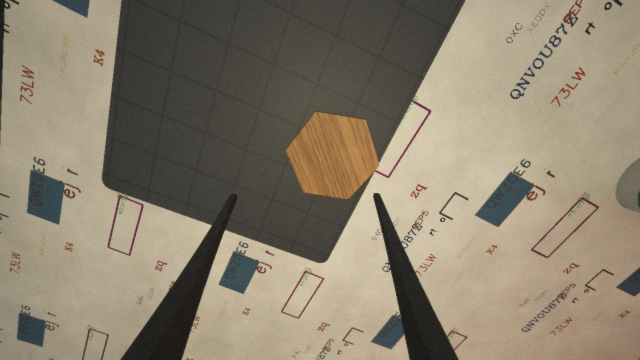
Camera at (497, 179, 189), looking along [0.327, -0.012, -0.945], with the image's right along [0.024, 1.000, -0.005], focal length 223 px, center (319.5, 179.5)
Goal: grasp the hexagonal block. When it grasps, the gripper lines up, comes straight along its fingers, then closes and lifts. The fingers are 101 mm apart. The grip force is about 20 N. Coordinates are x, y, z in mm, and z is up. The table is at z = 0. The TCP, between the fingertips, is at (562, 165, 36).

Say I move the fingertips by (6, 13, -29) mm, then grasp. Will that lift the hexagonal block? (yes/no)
no
